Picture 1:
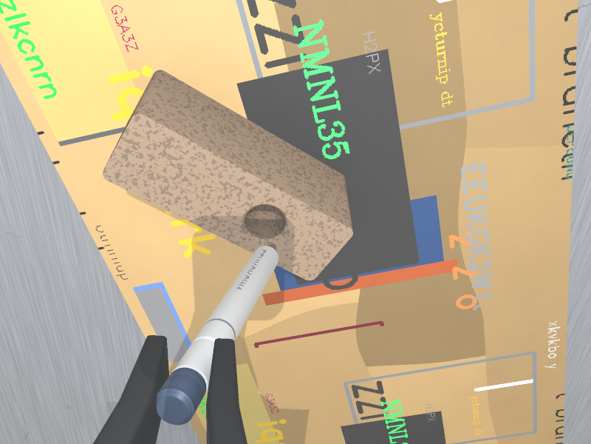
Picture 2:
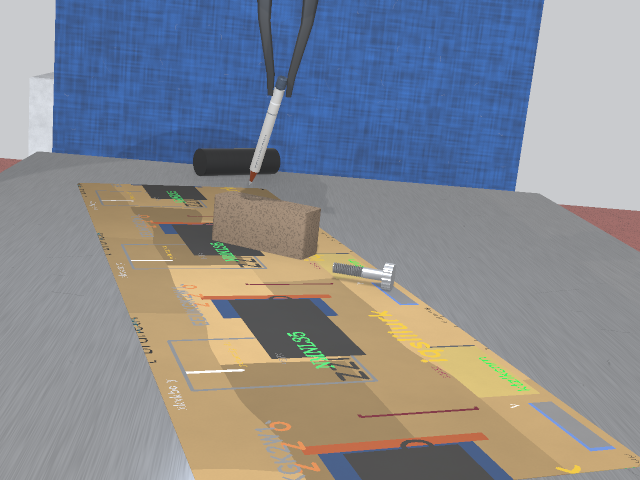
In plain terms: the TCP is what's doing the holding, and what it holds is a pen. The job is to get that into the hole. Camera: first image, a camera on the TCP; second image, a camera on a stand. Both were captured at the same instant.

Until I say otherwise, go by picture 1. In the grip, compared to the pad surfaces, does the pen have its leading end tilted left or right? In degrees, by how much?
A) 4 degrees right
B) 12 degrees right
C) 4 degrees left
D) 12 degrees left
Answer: B

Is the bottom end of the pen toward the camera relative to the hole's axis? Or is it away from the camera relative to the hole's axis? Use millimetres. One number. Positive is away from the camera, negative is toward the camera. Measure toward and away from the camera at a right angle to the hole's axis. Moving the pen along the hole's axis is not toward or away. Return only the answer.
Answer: 0.1

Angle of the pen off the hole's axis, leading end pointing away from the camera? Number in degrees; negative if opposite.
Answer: 17

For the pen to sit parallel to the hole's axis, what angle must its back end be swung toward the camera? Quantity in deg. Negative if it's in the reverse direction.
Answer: -17

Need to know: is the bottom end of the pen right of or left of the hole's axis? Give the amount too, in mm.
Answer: right, 3.7 mm

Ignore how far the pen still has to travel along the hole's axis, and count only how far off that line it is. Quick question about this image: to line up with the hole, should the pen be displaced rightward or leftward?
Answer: It should be displaced leftward.

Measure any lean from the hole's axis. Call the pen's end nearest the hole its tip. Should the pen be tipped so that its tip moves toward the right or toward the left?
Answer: Its tip should move toward the left.

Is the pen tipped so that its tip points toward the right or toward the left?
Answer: Its tip points toward the right.
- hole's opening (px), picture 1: (265, 223)
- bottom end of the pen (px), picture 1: (275, 243)
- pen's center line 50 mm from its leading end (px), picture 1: (235, 307)
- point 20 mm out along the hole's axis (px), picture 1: (263, 259)
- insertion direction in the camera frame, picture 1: [-0.01, -0.57, 0.82]
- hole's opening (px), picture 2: (253, 198)
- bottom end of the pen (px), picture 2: (249, 184)
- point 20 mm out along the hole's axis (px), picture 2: (255, 174)
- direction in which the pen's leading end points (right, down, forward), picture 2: [-0.31, 0.82, 0.48]
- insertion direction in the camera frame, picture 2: [-0.10, 0.97, 0.23]
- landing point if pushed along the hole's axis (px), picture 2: (248, 198)
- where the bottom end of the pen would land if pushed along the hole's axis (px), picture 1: (275, 224)

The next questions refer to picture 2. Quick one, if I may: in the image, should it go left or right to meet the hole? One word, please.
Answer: right
